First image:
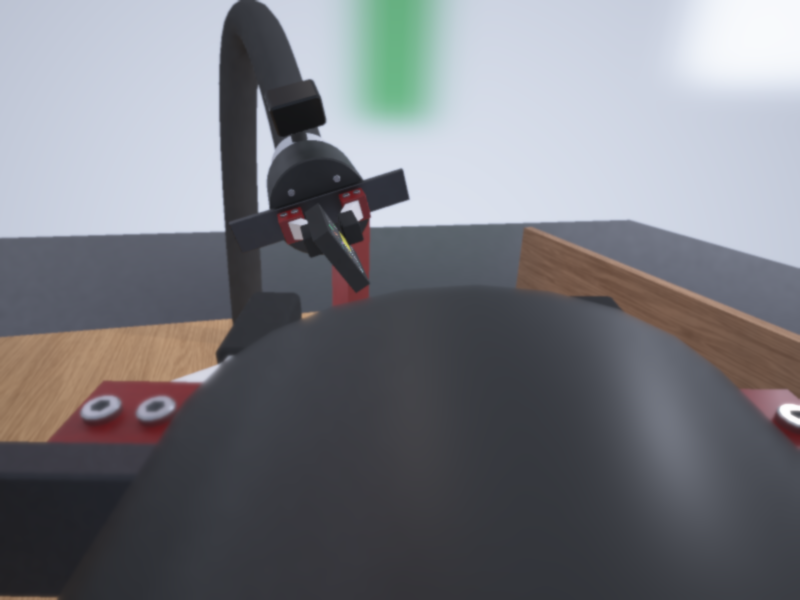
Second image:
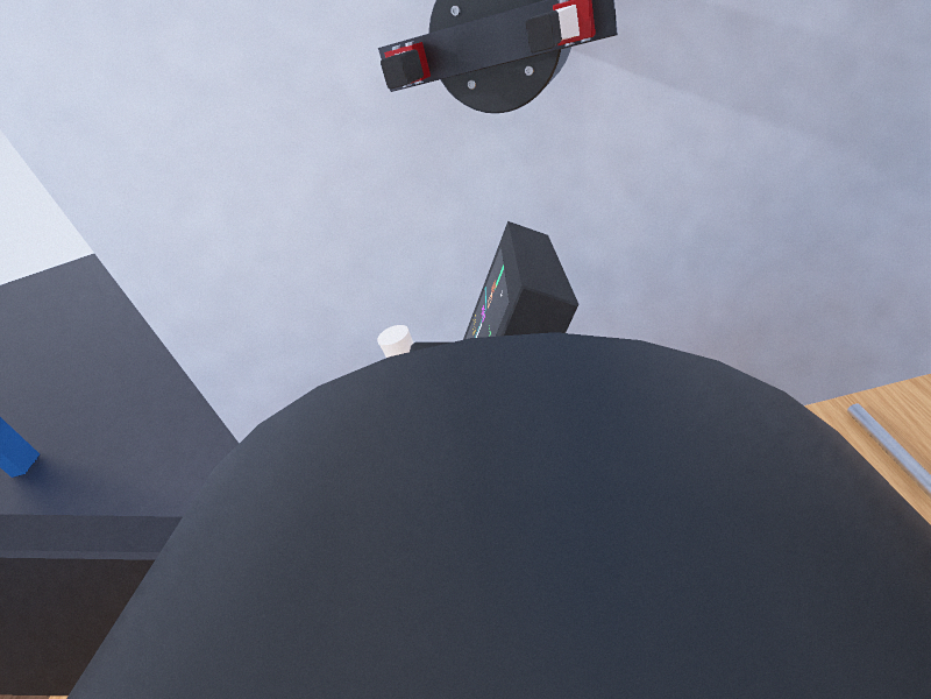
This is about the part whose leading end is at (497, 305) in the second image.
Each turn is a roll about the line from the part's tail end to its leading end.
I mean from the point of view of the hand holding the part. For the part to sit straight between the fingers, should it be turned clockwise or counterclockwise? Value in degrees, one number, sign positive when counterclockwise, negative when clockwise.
19
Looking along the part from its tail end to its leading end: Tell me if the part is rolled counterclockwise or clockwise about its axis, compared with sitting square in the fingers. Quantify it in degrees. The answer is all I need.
clockwise, 19 degrees
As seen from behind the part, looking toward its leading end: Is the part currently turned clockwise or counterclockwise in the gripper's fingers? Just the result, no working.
clockwise
